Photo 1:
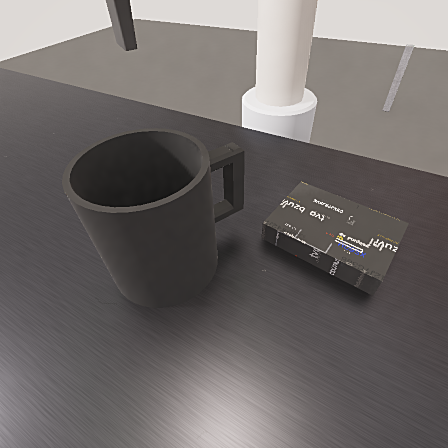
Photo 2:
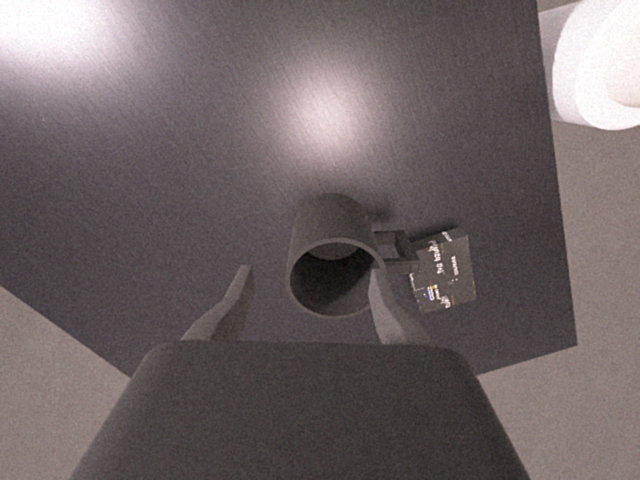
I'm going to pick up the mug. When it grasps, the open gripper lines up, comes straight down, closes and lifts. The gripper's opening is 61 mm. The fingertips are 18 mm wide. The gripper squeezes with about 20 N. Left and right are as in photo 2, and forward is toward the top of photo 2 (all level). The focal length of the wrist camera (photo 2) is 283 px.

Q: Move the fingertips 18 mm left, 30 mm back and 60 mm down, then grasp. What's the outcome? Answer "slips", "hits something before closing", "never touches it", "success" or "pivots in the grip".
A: success

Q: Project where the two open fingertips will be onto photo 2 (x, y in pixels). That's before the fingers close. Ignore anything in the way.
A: (251, 261) and (331, 263)

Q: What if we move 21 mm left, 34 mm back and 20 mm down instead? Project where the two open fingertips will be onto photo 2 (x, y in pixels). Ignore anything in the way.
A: (234, 301) and (328, 303)

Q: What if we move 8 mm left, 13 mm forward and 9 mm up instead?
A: (229, 268) and (358, 272)

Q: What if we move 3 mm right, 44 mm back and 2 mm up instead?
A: (267, 339) and (369, 342)

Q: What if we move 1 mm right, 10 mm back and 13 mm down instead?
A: (262, 279) and (366, 282)

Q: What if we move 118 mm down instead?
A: (280, 196) and (349, 199)

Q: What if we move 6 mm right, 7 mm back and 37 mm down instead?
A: (276, 251) and (369, 254)

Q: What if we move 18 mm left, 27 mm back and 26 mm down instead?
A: (238, 287) and (332, 290)

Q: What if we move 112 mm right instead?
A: (466, 278) and (580, 282)
